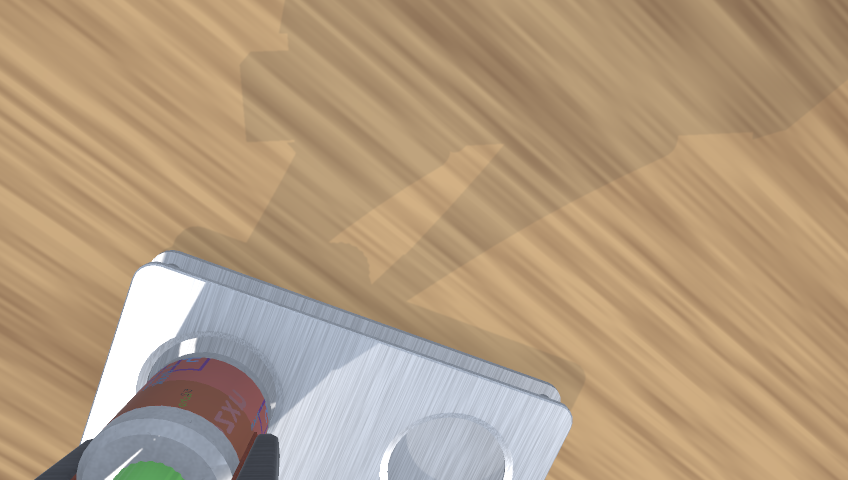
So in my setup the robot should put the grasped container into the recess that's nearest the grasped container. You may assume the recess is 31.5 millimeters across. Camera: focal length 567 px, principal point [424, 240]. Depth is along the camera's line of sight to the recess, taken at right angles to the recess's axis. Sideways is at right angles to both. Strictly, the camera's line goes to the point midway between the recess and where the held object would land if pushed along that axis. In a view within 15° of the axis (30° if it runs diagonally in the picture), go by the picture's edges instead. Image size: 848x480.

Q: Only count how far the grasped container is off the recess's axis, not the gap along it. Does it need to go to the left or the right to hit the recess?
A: left
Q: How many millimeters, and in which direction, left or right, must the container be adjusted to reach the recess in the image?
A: 1 mm, left
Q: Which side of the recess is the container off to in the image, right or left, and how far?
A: Right, 1 mm
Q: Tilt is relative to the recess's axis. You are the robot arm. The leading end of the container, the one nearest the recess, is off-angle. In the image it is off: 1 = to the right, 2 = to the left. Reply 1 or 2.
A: 1
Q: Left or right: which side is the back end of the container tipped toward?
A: Left
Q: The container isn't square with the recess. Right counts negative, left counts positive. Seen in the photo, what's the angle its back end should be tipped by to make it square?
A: -3°
